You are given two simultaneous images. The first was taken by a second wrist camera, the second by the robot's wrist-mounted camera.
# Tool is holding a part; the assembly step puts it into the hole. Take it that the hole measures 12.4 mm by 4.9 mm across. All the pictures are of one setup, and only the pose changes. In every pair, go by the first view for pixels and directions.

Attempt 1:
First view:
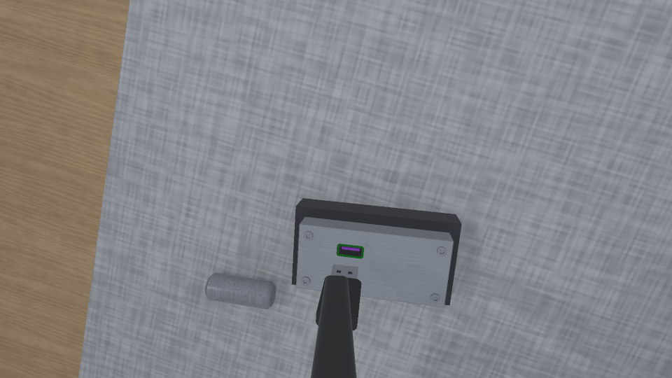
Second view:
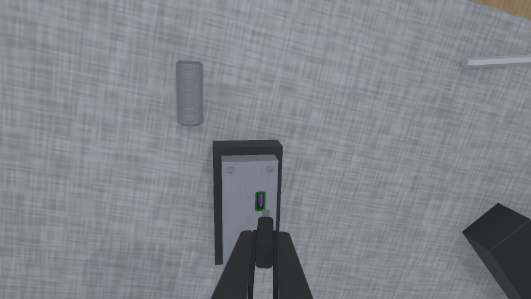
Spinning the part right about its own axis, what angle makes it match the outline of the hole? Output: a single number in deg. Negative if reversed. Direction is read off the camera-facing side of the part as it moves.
0
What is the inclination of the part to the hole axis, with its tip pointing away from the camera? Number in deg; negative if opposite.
-10
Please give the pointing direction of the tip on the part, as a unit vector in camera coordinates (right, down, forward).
[0.13, -0.37, 0.92]

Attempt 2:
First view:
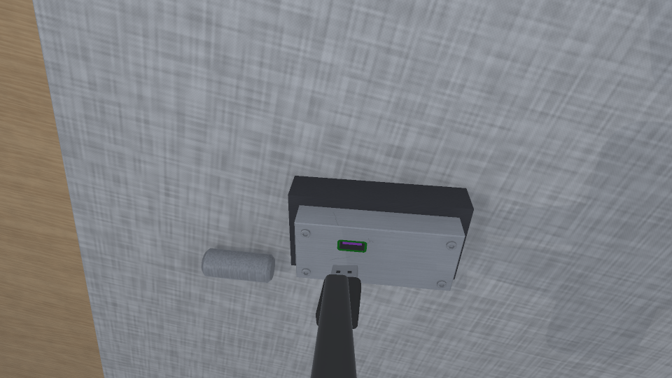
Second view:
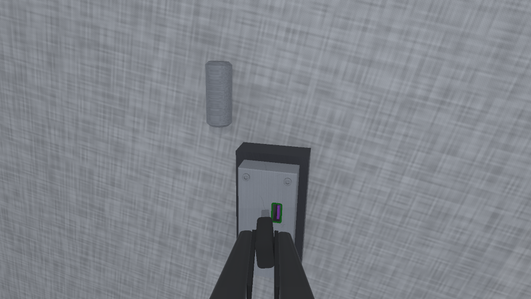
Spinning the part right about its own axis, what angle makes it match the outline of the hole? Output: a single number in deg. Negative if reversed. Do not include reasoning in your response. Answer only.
+7
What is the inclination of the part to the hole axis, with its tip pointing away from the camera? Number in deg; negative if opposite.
+10
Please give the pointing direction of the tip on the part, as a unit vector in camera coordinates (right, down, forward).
[0.13, -0.37, 0.92]
